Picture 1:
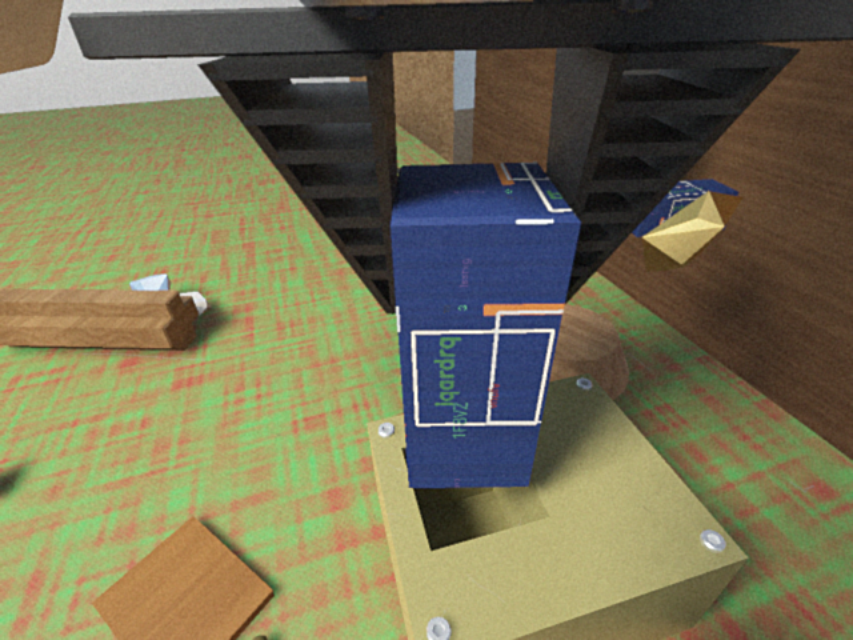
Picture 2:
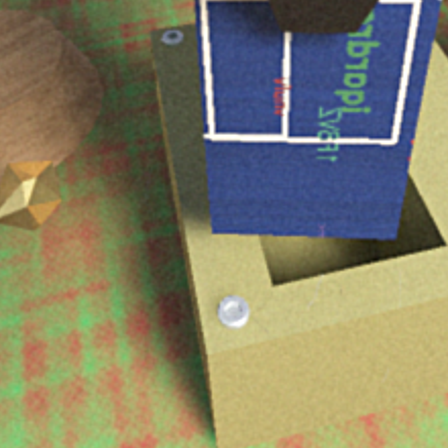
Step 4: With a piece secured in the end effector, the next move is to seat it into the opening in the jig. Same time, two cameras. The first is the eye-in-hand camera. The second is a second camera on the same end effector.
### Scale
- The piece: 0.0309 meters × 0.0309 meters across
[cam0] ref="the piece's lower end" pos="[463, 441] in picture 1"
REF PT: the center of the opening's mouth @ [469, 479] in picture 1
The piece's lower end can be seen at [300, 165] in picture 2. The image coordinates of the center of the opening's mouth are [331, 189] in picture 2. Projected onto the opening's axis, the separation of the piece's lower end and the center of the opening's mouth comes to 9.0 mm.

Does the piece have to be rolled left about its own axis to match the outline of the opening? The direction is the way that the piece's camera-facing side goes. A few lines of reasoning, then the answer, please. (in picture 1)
Across its leading end, its midline runs from [413, 441] to [514, 440]
Matched to the opening, that would run from [415, 452] to [510, 430]
So it's rolled about 15° left
=> No

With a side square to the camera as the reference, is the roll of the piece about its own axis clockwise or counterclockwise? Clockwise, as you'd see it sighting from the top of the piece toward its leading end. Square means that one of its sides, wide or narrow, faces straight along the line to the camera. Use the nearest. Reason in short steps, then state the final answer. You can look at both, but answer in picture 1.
Across its leading end, its midline runs from [413, 441] to [514, 440]
Square to the camera, that would run from [413, 437] to [515, 445]
So it's rolled about 6° counterclockwise
=> Counterclockwise

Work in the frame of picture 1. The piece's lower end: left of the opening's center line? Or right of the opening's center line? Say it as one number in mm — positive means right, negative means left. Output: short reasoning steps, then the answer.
Leading end at [463, 441], opening at [469, 479]
Gap along the axis ≈ 9.0 mm
Pushed straight in, it lands at [463, 460]
Its miss has a component of 7.5 px left
Scale that way ≈ 3.42 px/mm
Offset = 7.5 / 3.42 = 2.2 mm
=> -2.2

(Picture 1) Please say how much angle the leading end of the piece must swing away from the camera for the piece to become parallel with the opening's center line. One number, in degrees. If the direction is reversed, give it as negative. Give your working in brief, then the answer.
If it were straight, the piece would be seen about 39° from end-on
It's seen about 39° from end-on
Its top leans 39 - 39 = 0°
=> 0

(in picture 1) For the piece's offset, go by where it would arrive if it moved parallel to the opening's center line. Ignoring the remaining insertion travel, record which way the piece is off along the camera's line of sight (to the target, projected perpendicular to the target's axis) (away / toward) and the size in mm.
Away, 6.3 mm

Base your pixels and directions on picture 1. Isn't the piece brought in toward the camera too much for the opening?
No
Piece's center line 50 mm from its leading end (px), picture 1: [471, 295]
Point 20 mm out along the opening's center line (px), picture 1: [472, 433]
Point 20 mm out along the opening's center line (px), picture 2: [337, 120]
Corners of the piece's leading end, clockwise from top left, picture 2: [227, 107], [369, 109], [388, 237], [217, 232]
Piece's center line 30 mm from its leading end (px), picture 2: [305, 46]
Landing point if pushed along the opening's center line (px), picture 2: [298, 195]
